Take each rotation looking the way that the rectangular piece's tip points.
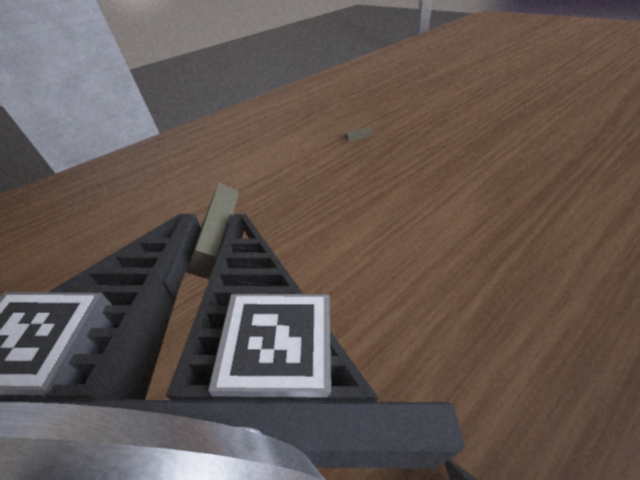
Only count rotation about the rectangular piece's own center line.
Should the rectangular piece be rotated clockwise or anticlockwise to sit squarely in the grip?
Anticlockwise
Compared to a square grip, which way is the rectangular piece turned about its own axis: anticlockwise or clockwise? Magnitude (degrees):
30° clockwise
